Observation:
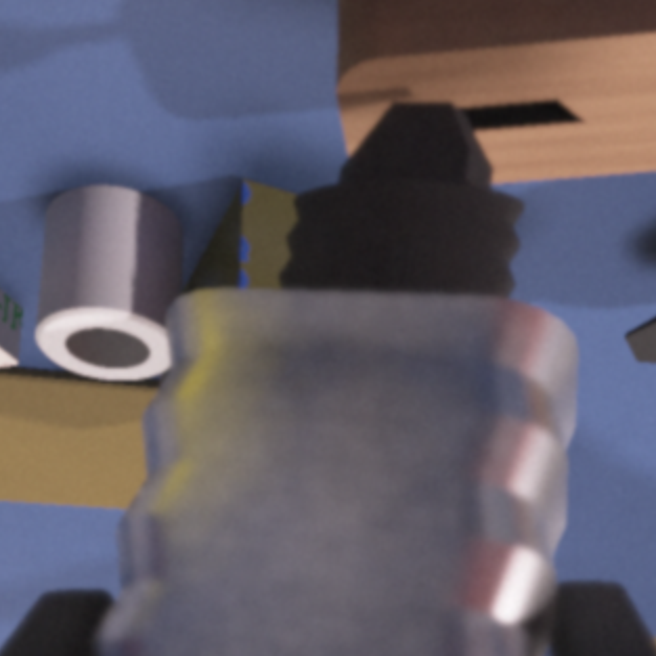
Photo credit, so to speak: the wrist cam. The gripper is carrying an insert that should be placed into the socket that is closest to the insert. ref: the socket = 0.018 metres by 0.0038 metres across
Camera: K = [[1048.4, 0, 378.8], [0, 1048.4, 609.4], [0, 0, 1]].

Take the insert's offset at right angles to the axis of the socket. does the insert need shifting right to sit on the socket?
yes
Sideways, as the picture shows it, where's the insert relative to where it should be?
Too far left
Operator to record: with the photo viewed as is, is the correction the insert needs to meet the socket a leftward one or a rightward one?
Rightward
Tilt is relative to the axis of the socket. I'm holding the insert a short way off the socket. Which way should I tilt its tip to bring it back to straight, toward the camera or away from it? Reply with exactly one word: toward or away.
toward
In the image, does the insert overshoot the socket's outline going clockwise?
No.
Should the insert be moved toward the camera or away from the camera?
away from the camera
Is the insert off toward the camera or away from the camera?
toward the camera
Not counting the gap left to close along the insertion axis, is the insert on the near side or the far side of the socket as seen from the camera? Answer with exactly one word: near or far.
near
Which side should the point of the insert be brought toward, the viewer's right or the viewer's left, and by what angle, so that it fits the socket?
The viewer's left, 8°
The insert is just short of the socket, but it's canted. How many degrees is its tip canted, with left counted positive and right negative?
-8°
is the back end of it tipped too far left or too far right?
left
